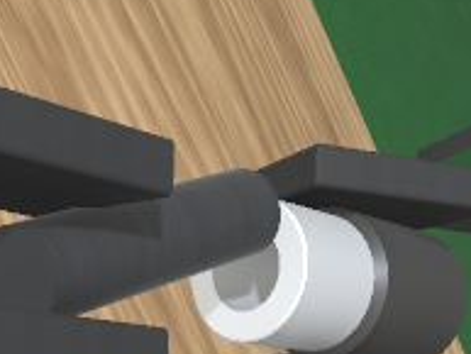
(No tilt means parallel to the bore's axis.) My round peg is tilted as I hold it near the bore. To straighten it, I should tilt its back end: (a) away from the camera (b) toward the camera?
a
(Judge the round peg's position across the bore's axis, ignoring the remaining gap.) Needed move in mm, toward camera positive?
-1.7 mm
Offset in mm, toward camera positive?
1.7 mm
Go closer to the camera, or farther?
Farther.
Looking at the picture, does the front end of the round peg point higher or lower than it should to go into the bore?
higher
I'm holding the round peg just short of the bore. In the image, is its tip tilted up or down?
Up
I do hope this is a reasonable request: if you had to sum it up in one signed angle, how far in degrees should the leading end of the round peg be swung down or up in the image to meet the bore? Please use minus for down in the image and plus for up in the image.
-17°
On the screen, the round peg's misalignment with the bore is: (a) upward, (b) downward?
(a) upward
